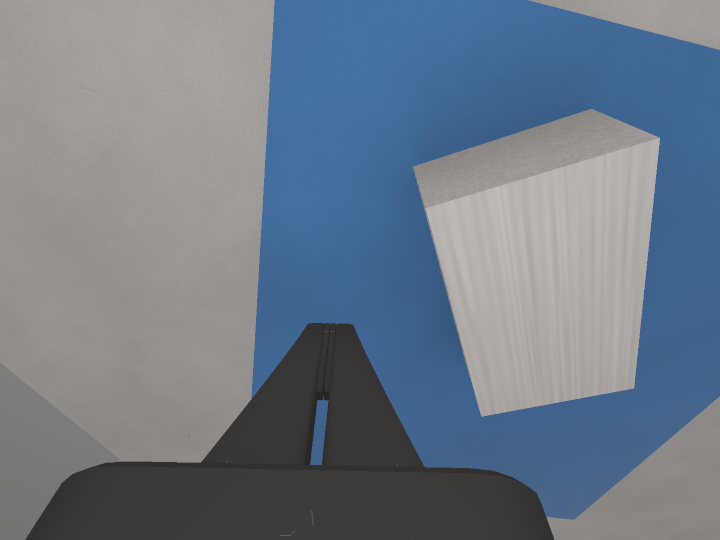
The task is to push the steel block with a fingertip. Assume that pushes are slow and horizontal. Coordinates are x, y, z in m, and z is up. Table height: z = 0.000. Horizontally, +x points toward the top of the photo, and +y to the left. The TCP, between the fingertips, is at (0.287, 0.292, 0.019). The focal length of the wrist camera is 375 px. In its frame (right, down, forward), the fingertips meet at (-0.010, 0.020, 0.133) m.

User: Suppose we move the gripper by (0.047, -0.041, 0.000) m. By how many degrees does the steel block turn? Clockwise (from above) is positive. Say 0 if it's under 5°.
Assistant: 24

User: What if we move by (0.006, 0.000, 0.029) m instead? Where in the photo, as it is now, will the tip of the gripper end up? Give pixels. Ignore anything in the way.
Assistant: (322, 384)

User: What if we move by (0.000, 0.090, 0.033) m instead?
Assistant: (6, 405)

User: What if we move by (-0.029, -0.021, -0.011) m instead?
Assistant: (385, 361)

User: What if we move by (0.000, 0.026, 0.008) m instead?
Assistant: (251, 342)

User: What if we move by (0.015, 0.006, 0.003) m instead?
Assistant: (309, 299)
